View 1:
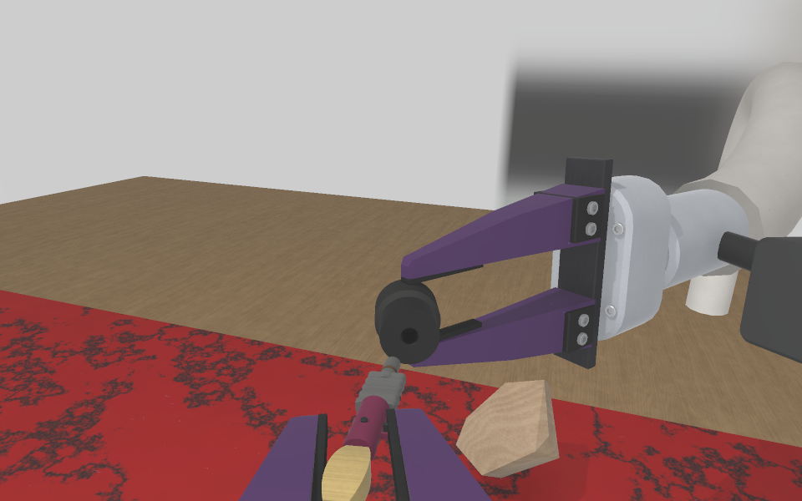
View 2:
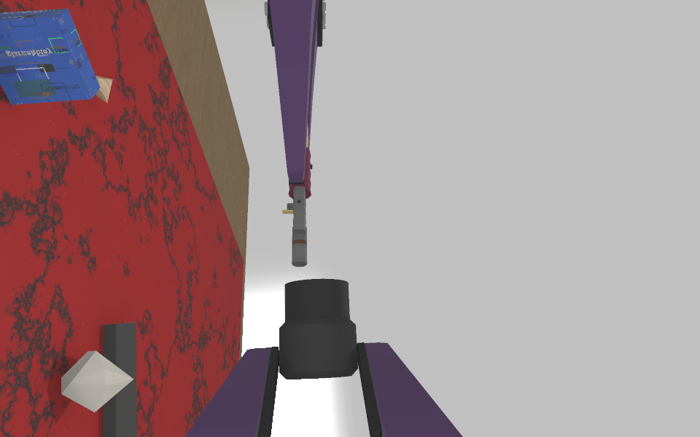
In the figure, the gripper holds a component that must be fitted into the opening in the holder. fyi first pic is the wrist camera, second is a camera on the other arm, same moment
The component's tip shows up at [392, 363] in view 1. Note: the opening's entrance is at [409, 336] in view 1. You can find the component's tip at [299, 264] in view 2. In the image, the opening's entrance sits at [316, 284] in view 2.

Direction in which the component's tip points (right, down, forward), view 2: [0.05, 0.88, -0.48]
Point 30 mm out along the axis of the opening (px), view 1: [416, 390]
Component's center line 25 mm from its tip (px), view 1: [373, 412]
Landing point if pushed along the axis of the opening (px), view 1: [392, 352]
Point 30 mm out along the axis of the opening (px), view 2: [314, 182]
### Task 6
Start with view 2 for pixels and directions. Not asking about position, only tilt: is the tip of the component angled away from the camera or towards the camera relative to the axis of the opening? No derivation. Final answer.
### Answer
Towards
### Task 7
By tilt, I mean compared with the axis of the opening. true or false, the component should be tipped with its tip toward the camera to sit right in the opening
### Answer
false
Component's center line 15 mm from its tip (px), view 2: [299, 218]
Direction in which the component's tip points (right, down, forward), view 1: [0.16, -0.24, 0.96]
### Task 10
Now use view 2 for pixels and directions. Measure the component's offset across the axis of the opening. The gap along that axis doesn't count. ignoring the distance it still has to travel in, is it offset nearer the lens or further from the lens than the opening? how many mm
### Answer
further from the lens, 5.1 mm
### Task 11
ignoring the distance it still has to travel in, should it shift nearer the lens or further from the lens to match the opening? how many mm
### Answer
nearer the lens, 5.1 mm
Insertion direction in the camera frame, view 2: [0.05, 0.95, -0.30]
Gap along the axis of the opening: 6.8 mm
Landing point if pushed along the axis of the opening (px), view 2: [299, 287]
